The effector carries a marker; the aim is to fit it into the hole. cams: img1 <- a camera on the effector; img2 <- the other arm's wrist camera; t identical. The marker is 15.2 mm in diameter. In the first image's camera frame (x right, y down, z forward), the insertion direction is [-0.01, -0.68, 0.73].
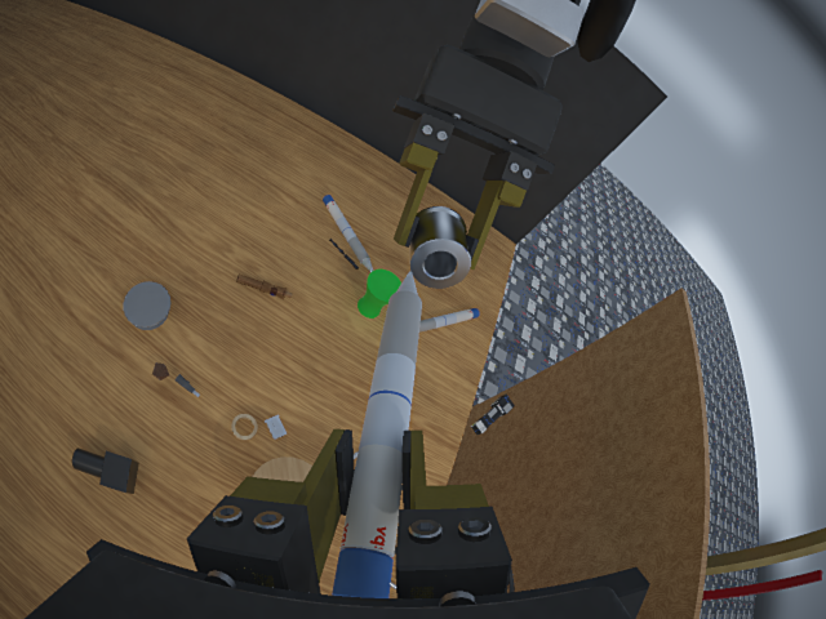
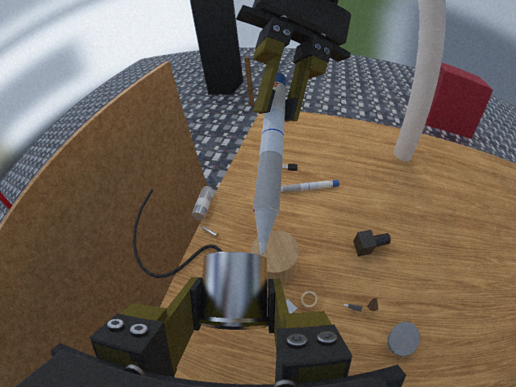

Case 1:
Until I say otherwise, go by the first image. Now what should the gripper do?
Tilt the marker's tail end 5 deg to the right and 2 deg further from the camera, pivoting on its leading end. Move the marker 15.4 mm to the right and 0.9 mm nearer to the camera. Then slide it straight in.
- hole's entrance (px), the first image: (440, 265)
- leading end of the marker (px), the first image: (410, 272)
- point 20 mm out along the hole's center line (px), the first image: (443, 290)
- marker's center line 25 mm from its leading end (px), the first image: (405, 304)
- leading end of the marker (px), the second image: (261, 254)
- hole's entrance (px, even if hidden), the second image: (235, 258)
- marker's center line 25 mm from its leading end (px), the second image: (266, 211)
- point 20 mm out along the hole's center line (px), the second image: (236, 221)
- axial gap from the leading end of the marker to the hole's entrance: 3.7 mm
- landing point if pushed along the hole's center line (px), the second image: (261, 261)
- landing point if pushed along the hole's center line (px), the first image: (410, 268)
